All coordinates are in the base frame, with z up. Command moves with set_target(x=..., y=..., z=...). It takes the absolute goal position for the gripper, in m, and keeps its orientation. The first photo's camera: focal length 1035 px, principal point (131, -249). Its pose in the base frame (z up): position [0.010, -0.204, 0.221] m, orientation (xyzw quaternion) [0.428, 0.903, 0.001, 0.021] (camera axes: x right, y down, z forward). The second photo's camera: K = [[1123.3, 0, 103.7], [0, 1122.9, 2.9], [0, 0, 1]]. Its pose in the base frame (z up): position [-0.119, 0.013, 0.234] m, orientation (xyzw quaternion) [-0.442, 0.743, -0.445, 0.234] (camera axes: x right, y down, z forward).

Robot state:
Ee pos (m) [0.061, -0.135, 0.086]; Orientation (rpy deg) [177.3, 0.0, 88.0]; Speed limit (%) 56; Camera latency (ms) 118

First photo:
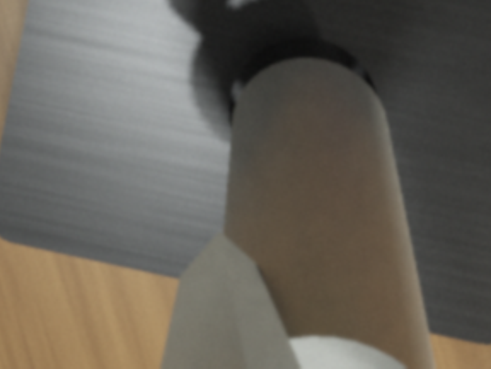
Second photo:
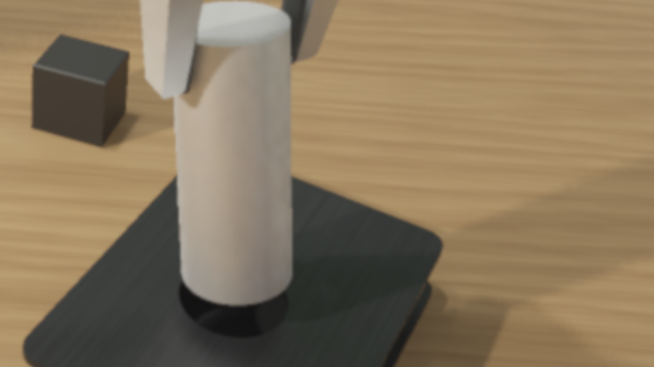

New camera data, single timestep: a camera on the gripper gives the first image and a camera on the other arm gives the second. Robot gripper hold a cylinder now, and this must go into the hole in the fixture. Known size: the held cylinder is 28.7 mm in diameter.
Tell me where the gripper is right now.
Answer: [0.061, -0.135, 0.086]

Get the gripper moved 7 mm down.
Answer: set_target(x=0.061, y=-0.135, z=0.079)
